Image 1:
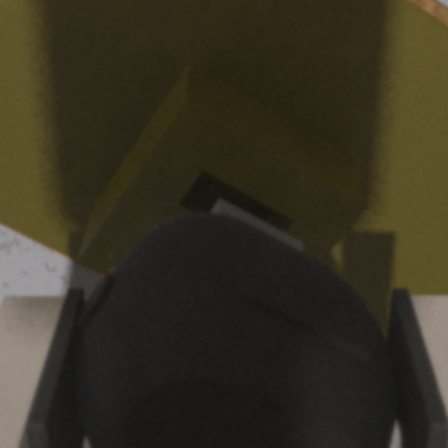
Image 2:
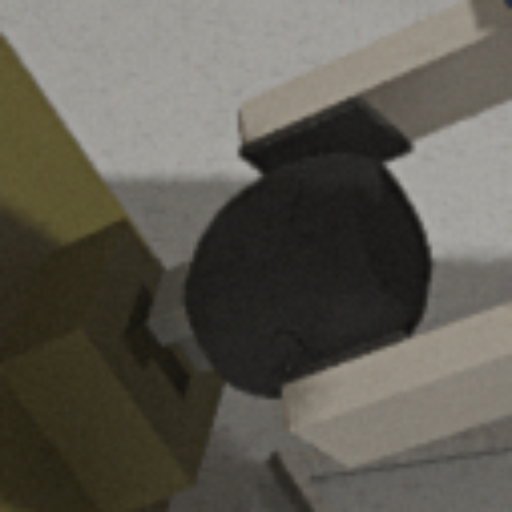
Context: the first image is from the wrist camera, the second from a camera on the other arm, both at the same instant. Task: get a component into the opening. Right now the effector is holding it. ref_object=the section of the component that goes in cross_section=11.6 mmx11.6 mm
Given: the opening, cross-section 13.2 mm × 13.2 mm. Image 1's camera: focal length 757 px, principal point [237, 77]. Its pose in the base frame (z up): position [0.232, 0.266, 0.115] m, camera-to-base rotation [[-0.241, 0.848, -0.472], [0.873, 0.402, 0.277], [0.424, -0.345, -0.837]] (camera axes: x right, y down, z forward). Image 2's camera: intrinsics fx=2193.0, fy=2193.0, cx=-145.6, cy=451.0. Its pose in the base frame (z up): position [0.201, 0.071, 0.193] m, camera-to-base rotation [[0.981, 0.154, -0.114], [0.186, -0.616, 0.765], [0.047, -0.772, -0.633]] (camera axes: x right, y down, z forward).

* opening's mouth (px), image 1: [219, 234]
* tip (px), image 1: [235, 252]
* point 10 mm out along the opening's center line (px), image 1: [219, 286]
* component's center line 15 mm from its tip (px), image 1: [237, 339]
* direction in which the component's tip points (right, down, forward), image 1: [-0.01, -0.38, 0.92]
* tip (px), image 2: [178, 331]
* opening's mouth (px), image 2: [159, 349]
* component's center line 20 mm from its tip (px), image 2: [316, 272]
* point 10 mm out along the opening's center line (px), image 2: [227, 321]
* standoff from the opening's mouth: 2.5 mm
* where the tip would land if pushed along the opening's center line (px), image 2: [161, 338]
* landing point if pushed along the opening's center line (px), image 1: [235, 240]
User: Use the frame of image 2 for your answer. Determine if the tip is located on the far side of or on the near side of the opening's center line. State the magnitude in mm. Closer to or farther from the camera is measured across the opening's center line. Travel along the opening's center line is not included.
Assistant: 1.8 mm to the far side
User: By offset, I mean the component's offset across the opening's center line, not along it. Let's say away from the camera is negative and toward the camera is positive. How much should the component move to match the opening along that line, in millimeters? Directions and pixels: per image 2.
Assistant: +1.8 mm
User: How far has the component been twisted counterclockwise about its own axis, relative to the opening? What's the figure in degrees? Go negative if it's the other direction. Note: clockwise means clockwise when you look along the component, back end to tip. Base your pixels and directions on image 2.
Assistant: 1
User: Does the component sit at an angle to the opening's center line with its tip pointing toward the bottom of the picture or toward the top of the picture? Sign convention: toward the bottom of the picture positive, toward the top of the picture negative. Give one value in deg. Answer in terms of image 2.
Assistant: 0
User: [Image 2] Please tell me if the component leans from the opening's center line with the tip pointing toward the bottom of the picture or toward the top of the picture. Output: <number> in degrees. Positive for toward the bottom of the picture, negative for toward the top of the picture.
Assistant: 0
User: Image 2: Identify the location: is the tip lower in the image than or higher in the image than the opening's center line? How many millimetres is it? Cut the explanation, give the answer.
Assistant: 1.2 mm higher
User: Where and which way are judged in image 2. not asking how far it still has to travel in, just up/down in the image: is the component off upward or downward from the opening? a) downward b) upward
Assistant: b
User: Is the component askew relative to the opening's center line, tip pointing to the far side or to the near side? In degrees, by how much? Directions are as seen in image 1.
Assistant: 0°
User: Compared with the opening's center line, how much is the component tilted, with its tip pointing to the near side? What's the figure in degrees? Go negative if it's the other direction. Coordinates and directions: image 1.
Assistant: 0
